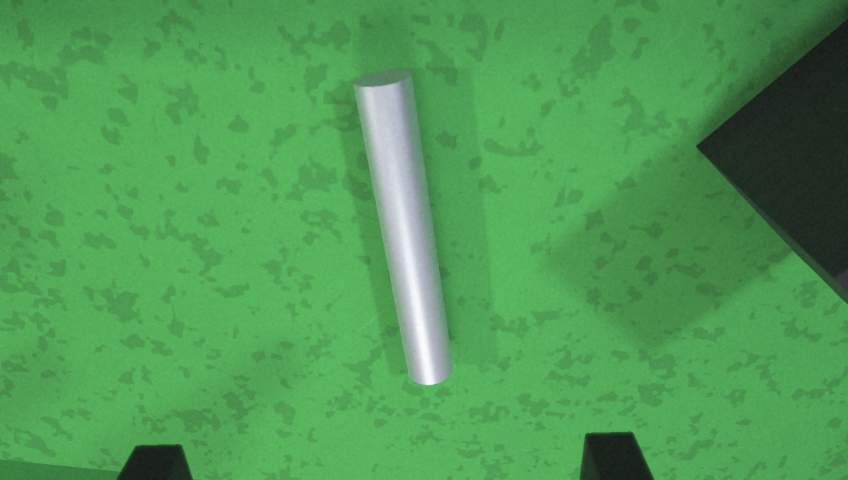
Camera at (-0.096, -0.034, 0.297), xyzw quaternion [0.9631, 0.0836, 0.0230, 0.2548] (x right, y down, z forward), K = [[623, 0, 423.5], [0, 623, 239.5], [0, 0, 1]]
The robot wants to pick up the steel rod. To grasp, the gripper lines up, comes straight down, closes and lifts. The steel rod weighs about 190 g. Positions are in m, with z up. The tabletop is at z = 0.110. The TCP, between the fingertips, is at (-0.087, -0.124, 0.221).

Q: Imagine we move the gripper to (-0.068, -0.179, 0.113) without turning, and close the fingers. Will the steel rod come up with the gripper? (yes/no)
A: yes

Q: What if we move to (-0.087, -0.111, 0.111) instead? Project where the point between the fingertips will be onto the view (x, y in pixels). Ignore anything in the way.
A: (409, 164)
